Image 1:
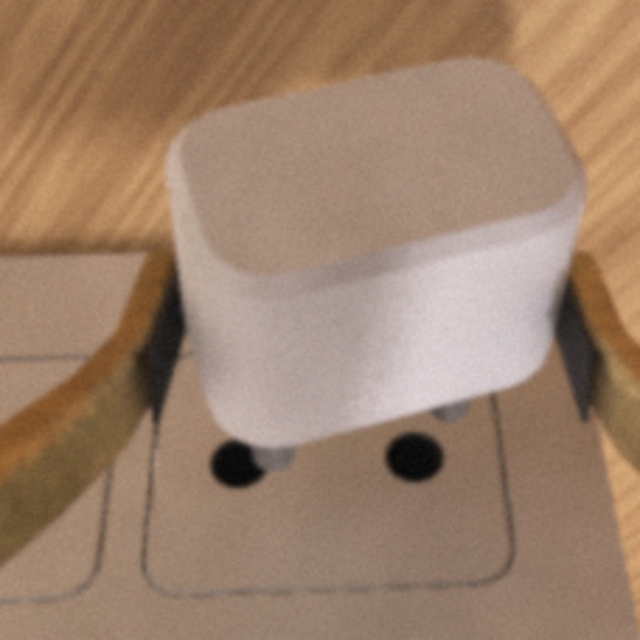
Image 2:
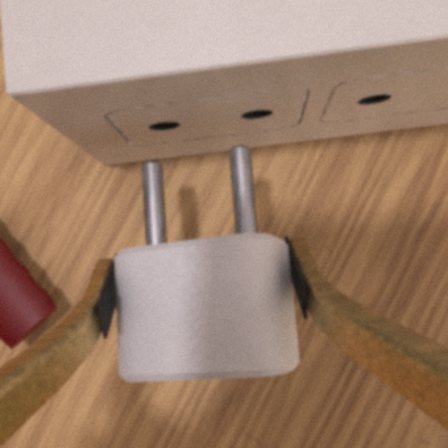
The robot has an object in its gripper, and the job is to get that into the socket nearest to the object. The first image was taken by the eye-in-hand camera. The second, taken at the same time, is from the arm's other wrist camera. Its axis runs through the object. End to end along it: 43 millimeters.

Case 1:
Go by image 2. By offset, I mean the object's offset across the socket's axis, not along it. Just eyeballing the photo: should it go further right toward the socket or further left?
It should go further right.

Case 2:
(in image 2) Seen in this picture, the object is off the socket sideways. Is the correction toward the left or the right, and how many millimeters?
Toward the right, 3.9 mm

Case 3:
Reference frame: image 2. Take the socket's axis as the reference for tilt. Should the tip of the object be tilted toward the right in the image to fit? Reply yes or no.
no

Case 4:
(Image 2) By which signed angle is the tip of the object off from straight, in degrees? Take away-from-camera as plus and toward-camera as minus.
+5°

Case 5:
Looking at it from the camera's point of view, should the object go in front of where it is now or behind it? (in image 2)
behind
